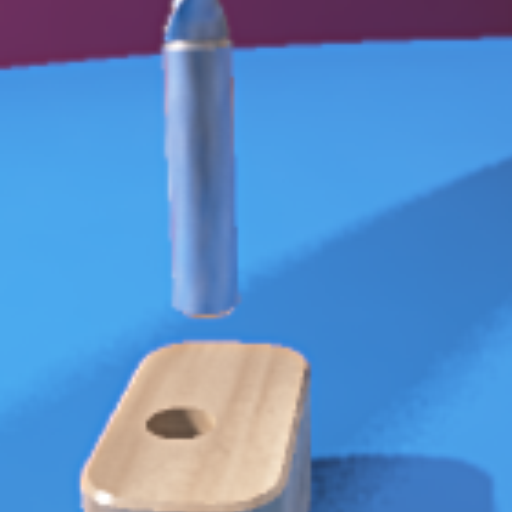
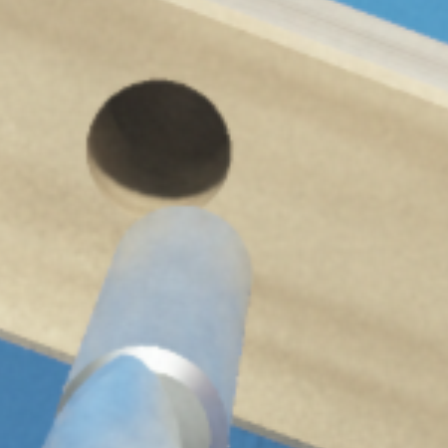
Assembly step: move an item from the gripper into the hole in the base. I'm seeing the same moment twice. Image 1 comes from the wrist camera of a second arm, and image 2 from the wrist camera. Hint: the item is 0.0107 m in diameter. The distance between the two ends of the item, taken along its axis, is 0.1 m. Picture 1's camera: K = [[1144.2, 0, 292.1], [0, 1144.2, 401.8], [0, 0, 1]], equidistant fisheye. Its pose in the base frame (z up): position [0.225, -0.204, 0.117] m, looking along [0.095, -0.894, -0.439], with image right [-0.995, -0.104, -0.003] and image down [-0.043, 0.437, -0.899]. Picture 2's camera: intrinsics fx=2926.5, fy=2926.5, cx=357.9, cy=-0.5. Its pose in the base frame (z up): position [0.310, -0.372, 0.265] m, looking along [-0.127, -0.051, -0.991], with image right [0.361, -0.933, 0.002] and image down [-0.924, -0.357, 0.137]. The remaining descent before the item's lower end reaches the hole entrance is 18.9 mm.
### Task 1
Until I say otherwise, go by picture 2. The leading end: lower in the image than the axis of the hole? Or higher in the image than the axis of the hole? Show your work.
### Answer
Leading end at (182, 271), hole at (158, 151)
Gap along the axis ≈ 18.9 mm
Pushed straight in, it lands at (195, 219)
Its miss has a component of 68.1 px toward the bottom of the picture
Scale that way ≈ 11.93 px/mm
Offset = 68.1 / 11.93 = 5.7 mm
Answer: Lower

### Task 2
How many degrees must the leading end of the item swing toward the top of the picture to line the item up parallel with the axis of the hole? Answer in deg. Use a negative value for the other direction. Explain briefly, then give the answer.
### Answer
Leading end at (182, 271)
30 mm back along its center line: (156, 373)
If it were straight, that would be at (156, 375)
The difference has a component of 2.2 px toward the top of the picture
At about 14.77 px/mm, that's 2.2 / 14.77 = 0.1 mm
Its back end leans asin(0.1 / 30) = 0° that way
Answer: 0

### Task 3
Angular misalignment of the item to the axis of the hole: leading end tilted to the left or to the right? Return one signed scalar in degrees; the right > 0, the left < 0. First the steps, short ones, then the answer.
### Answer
Leading end at (182, 271)
30 mm back along its center line: (156, 373)
If it were straight, that would be at (156, 375)
The difference has a component of 0.0 px to the right
At about 15.18 px/mm, that's 0.0 / 15.18 = 0.0 mm
Its back end leans asin(0.0 / 30) = 0° that way
Answer: 0

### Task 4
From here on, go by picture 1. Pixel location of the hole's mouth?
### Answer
(181, 422)

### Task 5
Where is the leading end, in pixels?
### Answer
(206, 309)

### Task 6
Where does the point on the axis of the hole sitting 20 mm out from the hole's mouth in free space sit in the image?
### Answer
(175, 312)

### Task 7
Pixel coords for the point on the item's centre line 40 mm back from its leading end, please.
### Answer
(198, 69)

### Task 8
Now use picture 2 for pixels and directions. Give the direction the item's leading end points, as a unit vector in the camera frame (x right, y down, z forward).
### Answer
[0.00, -0.13, 0.99]

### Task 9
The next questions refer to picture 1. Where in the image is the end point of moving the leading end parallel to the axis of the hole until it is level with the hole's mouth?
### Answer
(210, 411)

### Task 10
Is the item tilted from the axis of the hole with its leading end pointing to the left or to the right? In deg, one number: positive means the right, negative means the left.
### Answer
0
